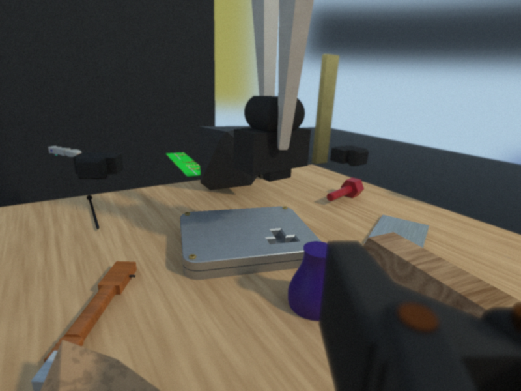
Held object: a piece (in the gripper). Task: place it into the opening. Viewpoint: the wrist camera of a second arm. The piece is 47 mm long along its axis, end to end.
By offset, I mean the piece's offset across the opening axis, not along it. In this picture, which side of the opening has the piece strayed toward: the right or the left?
It has strayed toward the left.
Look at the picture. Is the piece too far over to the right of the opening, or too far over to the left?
left
